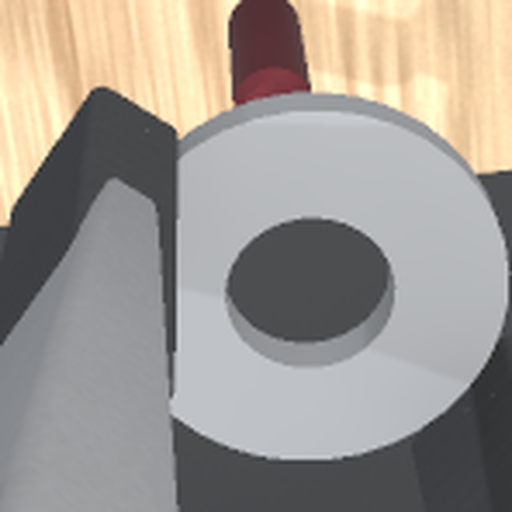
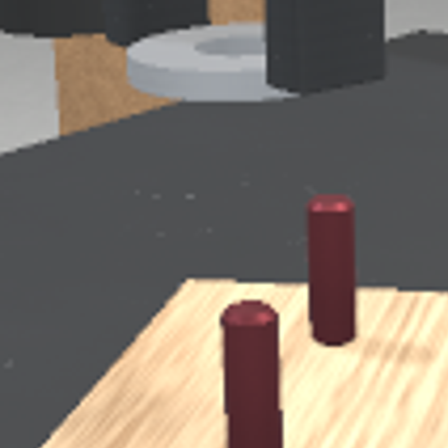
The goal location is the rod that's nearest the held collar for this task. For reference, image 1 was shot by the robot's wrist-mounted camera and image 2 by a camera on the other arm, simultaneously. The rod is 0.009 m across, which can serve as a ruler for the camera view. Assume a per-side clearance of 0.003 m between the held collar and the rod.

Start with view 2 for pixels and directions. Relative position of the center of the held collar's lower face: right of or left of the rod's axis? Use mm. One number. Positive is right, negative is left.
1.0

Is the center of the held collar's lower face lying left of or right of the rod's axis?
Right

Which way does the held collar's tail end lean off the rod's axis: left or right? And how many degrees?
0 degrees
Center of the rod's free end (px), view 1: (274, 110)
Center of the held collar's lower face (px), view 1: (306, 271)
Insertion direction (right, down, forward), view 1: [0.02, -0.44, 0.90]
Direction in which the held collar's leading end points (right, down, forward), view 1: [0.03, -0.44, 0.90]
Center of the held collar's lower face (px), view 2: (245, 74)
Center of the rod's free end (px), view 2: (248, 307)
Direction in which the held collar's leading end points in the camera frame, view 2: [0.06, 0.96, 0.26]
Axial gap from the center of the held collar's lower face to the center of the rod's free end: 37.2 mm
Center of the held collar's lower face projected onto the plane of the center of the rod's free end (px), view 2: (255, 309)
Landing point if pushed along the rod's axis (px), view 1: (285, 112)

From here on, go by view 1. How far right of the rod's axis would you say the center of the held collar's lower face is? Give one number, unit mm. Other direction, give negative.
1.2
